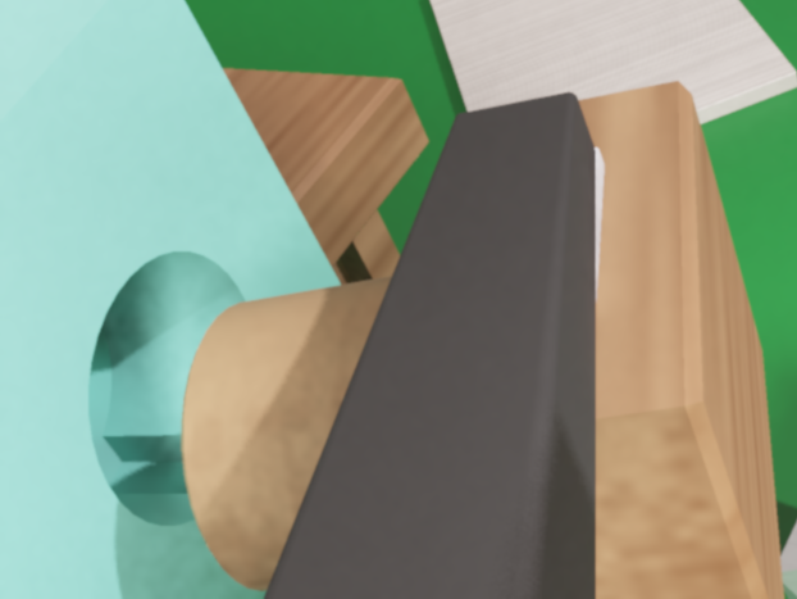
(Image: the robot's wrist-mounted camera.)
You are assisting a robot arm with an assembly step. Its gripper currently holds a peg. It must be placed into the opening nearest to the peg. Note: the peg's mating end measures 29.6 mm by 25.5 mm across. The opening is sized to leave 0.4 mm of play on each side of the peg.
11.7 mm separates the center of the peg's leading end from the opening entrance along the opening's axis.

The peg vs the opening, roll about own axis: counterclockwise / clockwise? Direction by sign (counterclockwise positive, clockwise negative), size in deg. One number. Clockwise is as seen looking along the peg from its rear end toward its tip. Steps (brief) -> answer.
Across its tip, its midline runs from [218, 561] to [289, 342]
Matched to the opening, that would run from [218, 561] to [289, 342]
So it's rolled about 0°
So: 0

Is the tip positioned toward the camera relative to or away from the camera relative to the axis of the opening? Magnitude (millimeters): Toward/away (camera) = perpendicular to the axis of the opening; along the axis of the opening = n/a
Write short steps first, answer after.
Tip at [257, 442], opening at [183, 385]
Gap along the axis ≈ 11.7 mm
Pushed straight in, it lands at [148, 444]
Its miss has a component of 32.3 px toward the camera
Scale that way ≈ 6.76 px/mm
Offset = 32.3 / 6.76 = 4.8 mm
So: Toward, 4.8 mm

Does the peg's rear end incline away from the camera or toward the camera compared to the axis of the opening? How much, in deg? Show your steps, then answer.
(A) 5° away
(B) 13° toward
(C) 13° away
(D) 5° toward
If it were straight, the peg would be seen about 56° from end-on
It's seen about 61° from end-on
Its rear end leans 61 - 56 = 5° away from the camera, so its tip points toward the camera
So: A

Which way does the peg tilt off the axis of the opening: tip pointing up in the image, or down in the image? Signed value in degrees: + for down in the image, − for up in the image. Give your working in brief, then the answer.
Tip at [257, 442]
30 mm back along its center line: [574, 395]
If it were straight, that would be at [568, 438]
The difference has a component of 42.7 px up in the image
At about 12.07 px/mm, that's 42.7 / 12.07 = 3.5 mm
Its rear end leans asin(3.5 / 30) = 7° that way, so its tip points down in the image
So: +7
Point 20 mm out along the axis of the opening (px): [365, 379]
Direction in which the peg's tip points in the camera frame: [-0.97, 0.18, 0.18]
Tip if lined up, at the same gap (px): [288, 382]
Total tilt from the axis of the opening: 8°
